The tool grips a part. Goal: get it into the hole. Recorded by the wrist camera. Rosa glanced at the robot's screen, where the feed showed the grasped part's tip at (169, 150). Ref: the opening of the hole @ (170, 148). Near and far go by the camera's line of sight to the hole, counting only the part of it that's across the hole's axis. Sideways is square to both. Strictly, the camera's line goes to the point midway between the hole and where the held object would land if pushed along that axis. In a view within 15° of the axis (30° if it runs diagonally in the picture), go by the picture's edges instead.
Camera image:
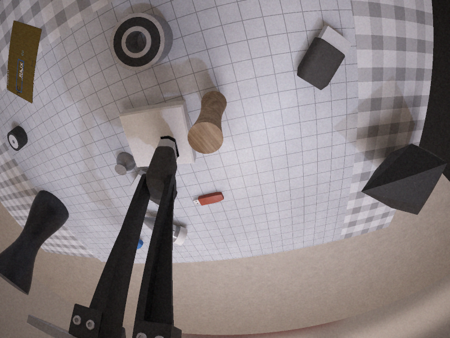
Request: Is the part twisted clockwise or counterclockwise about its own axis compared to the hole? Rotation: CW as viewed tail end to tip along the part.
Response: Clockwise
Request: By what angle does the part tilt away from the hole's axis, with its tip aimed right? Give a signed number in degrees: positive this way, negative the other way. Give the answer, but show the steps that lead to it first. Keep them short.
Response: Tip at (169, 150)
30 mm back along its center line: (161, 174)
If it were straight, that would be at (159, 171)
The difference has a component of 3.0 px right
At about 1.3 px/mm, that's 3.0 / 1.3 = 2.3 mm
Its tail end leans asin(2.3 / 30) = 4° that way, so its tip points left
Final answer: -4
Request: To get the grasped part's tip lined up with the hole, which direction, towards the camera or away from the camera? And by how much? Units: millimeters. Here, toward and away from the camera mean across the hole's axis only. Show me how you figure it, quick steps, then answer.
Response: Tip at (169, 150), hole at (170, 148)
Gap along the axis ≈ 3.2 mm
Pushed straight in, it lands at (170, 148)
Its miss has a component of 0.1 px towards the camera
Scale that way ≈ 0.94 px/mm
Offset = 0.1 / 0.94 = 0.1 mm
Final answer: 0.1 mm away
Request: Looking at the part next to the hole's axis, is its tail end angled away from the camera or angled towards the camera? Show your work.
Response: If it were straight, the part would be seen about 35° from end-on
It's seen about 40° from end-on
Its tail end leans 40 - 35 = 5° away from the camera, so its tip points towards the camera
Final answer: Away
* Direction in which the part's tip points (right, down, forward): [0.00, -0.67, 0.74]
